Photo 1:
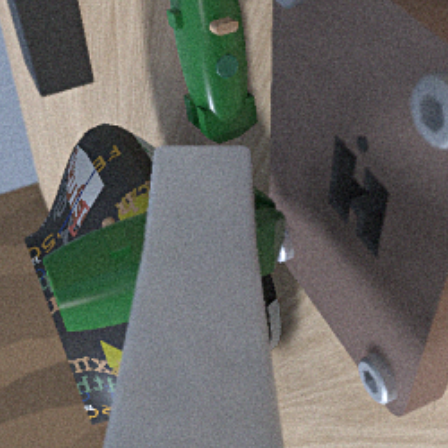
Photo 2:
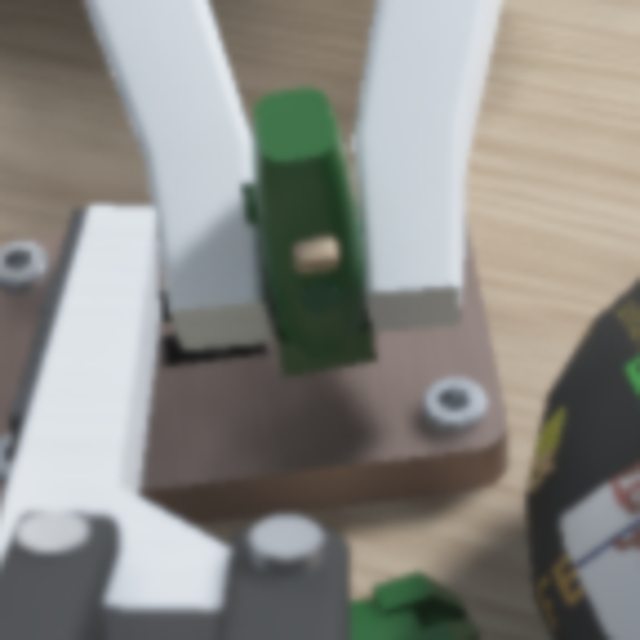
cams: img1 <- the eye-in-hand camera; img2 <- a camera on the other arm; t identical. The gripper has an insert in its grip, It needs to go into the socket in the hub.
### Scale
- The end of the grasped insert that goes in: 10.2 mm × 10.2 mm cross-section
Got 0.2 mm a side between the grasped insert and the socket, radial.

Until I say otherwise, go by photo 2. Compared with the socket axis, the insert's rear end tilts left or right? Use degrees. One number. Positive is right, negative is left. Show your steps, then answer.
Tip at [326, 355]
30 mm back along its center line: [298, 153]
If it were straight, that would be at [305, 149]
The difference has a component of 7.2 px left
At about 10.03 px/mm, that's 7.2 / 10.03 = 0.7 mm
Its rear end leans asin(0.7 / 30) = 1° that way, so its tip points right
So: -1

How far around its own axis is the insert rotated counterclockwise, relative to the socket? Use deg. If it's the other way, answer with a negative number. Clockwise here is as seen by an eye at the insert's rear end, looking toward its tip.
+2

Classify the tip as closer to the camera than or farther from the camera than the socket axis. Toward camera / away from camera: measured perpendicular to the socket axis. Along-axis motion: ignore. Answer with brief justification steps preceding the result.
Photo 2: tip at [326, 355], socket at [212, 323]
Photo 1: tip at [278, 218], socket at [356, 197]
Let g be the gap along the axis, d the offset away from photo 2's camera, and s the offset to the right in photo 2
s ≈ 12.1 mm
In photo 2 it looks -5.3 mm out along the axis: 0.7 g + 0.72 d - 0.02 s = -5.3
In photo 1 it looks 11.7 mm out along the axis: 0.89 g - 0.29 d + 0.34 s = 11.7
Solving: g = 4.7 mm, d = -11.6 mm
So: Closer

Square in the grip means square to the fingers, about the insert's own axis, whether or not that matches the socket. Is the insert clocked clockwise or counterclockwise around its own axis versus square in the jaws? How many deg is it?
6° counterclockwise
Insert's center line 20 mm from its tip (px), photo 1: [151, 261]
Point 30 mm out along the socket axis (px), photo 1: [133, 279]
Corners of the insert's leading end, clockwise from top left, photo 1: [271, 198], [285, 217], [284, 238], [271, 220]
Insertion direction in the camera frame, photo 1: [0.91, -0.33, 0.25]
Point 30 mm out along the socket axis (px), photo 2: [182, 123]
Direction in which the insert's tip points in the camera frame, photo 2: [0.10, 0.70, 0.71]
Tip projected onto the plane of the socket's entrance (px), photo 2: [329, 384]
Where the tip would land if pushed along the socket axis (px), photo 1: [305, 208]

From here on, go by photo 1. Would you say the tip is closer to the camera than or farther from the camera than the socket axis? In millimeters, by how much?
16.7 mm farther

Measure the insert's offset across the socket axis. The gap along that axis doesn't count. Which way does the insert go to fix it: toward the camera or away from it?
Toward the camera, 16.7 mm.
